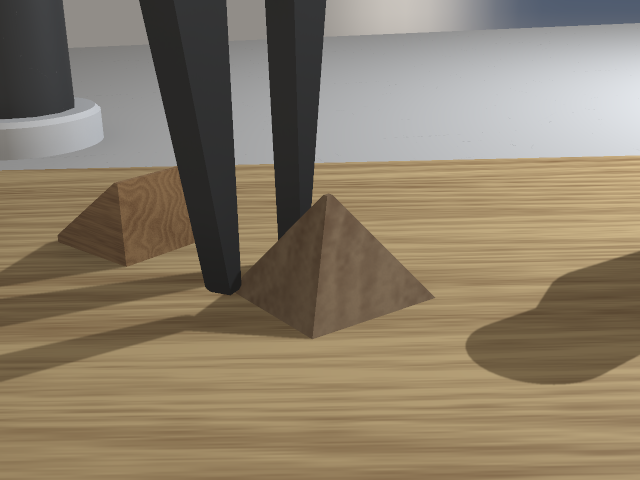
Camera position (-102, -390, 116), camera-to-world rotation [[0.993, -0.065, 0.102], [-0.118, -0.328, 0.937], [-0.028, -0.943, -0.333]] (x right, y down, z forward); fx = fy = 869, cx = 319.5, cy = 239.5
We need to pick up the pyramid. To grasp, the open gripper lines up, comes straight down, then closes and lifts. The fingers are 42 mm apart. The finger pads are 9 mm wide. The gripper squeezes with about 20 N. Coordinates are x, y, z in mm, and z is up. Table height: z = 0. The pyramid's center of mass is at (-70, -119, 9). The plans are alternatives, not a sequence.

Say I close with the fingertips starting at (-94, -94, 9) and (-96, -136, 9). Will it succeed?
No.

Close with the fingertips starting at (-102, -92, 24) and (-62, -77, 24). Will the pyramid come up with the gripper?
No.
